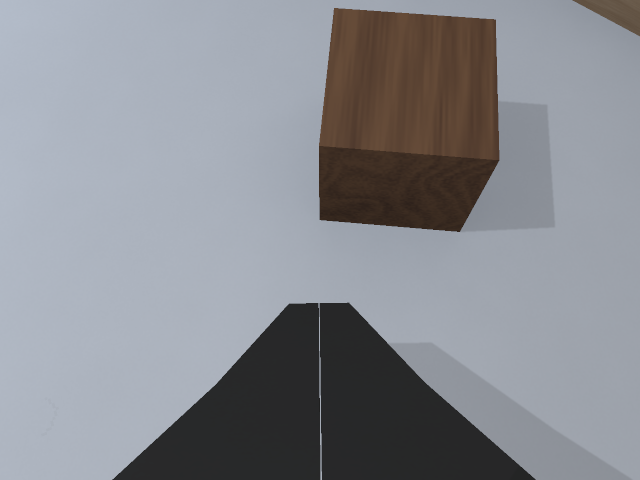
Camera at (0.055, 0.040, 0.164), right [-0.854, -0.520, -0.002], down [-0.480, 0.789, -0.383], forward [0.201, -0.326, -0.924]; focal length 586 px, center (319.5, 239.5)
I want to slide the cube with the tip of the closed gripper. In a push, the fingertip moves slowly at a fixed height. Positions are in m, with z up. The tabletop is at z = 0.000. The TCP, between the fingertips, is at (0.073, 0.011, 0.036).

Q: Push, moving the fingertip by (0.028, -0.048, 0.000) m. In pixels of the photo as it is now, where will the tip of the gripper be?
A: (323, 110)

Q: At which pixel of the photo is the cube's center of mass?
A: (401, 127)

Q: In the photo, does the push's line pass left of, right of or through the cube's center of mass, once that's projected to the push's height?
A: Left of it

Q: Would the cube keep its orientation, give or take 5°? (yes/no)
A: no
